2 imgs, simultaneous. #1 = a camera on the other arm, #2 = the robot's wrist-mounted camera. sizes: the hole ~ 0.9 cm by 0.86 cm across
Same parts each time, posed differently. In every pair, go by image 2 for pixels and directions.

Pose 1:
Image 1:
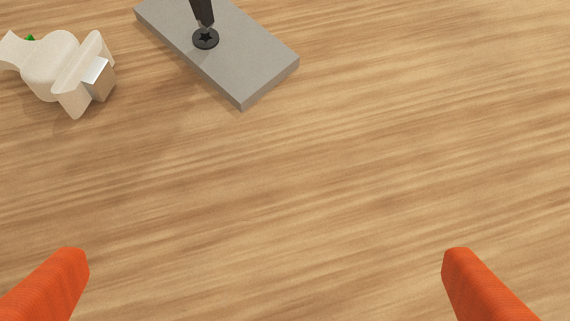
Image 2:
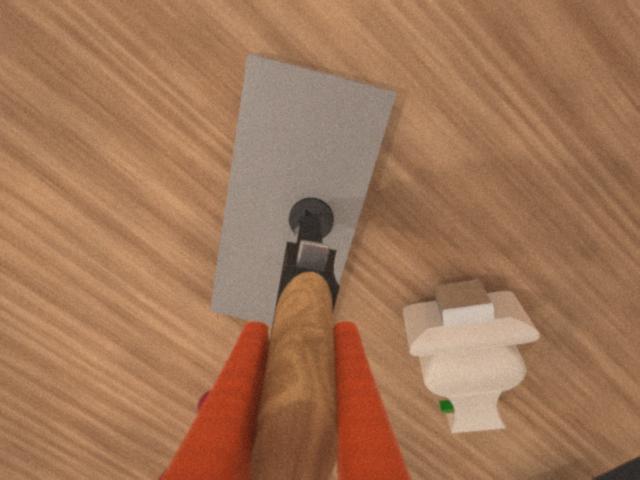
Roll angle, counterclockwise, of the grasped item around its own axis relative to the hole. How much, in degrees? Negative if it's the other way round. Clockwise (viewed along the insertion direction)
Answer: 2

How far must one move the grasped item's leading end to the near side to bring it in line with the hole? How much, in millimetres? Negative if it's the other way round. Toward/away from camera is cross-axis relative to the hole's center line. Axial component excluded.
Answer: -3.2

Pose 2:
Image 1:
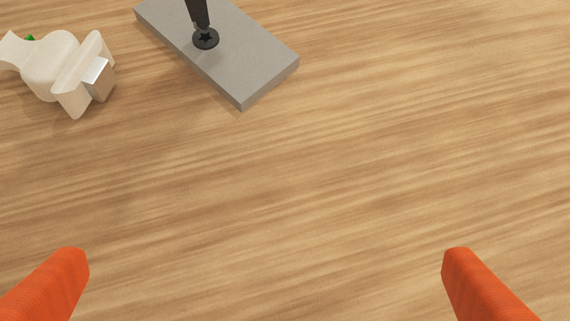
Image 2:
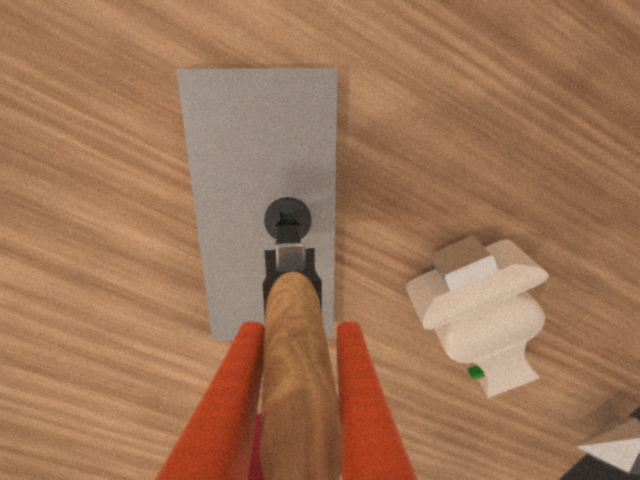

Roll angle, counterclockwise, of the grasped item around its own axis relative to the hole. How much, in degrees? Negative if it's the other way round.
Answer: 0

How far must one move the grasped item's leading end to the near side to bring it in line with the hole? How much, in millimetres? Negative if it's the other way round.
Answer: 1.7
